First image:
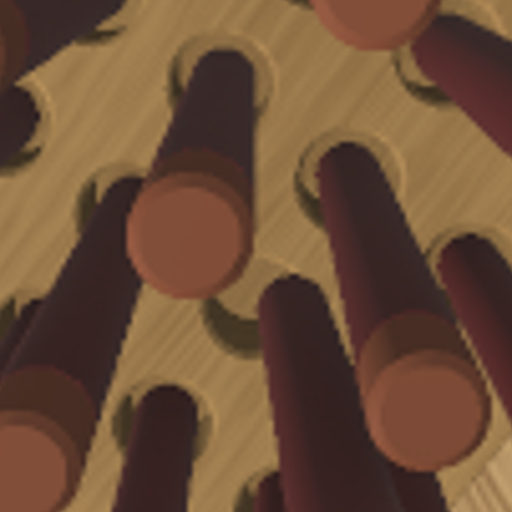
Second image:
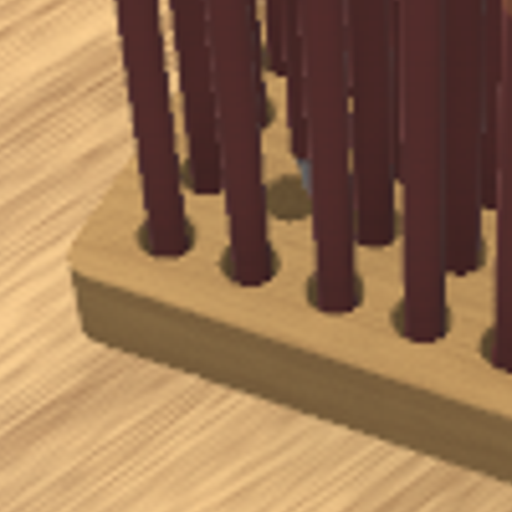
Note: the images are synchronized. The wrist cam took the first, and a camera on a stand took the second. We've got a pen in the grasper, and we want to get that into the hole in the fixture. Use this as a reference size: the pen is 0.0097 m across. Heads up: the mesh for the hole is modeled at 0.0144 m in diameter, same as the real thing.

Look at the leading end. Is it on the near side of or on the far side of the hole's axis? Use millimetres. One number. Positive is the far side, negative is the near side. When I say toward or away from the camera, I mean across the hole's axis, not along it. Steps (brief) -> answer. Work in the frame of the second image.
The second image: leading end at (310, 193), hole at (291, 197)
The first image: leading end at (286, 286), hole at (255, 307)
Let g be the gap along the axis, d the offset away from the second image's camera, and s the offset to the right in the second image
s ≈ 4.8 mm
In the second image it looks 0.7 mm out along the axis: 0.67 g + 0.74 d = 0.7
In the first image it looks 4.4 mm across the axis (right is positive): -0.99 d + 0.15 s = 4.4
Solving: g = 5.2 mm, d = -3.7 mm
So: -3.7
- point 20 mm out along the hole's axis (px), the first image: (255, 338)
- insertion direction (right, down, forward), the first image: [0.04, -0.30, 0.95]
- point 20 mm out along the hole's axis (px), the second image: (287, 142)
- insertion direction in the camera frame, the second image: [0.01, 0.66, 0.75]
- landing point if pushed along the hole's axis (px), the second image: (310, 207)
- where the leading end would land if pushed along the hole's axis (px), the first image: (286, 279)

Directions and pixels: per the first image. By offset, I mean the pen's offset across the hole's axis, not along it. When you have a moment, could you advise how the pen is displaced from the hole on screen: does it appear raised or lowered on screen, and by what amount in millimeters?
Raised, 4.2 mm

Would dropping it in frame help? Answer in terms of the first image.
Yes
